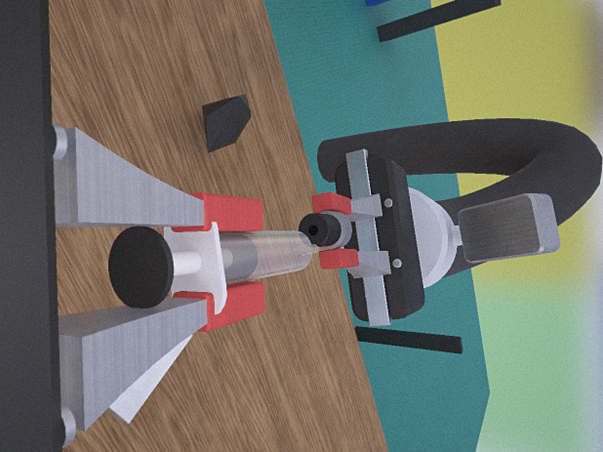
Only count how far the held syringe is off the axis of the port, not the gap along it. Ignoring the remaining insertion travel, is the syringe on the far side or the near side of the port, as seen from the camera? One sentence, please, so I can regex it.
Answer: It is on the near side.

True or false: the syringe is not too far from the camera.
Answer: True

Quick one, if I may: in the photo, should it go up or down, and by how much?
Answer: Up, 7.0 mm

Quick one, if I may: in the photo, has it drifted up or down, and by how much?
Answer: Down, 7.0 mm

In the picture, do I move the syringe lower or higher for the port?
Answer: Move it higher in the picture.
